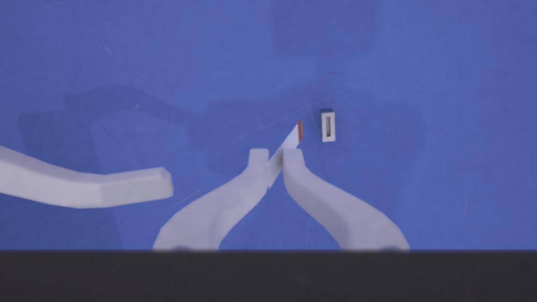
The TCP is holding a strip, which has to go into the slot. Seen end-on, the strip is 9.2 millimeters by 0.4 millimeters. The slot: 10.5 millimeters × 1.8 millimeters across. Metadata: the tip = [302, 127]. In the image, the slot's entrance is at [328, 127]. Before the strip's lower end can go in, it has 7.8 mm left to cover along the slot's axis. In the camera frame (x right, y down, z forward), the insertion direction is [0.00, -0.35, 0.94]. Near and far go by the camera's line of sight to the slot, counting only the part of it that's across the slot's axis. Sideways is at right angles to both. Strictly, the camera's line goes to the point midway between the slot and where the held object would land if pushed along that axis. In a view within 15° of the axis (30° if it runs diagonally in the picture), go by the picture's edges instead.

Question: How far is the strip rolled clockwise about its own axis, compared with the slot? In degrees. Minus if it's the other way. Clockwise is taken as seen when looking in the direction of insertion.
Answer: 0
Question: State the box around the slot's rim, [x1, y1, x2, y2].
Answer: [326, 117, 330, 137]
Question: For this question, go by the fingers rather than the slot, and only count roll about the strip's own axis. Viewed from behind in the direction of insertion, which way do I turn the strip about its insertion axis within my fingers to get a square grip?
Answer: Clockwise
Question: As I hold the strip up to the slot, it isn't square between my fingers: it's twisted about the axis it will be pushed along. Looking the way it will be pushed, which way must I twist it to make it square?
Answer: Clockwise
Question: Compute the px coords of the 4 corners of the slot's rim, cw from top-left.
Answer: [326, 117], [329, 117], [330, 137], [327, 137]
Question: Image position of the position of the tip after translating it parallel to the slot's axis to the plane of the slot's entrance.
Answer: [301, 122]
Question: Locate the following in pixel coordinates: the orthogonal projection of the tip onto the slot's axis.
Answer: [330, 131]
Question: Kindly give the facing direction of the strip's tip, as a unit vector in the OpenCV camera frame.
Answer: [0.29, -0.36, 0.89]
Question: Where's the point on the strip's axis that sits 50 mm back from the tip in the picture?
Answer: [273, 169]
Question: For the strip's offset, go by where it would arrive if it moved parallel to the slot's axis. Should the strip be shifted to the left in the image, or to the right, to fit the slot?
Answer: It should be shifted to the right.
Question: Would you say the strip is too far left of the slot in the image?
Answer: Yes
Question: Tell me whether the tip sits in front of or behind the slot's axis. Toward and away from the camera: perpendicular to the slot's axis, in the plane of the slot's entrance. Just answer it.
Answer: In front
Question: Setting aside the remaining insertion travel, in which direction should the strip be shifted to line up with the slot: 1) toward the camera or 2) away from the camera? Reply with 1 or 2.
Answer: 2
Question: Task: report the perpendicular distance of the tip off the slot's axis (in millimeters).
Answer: 14.0 mm
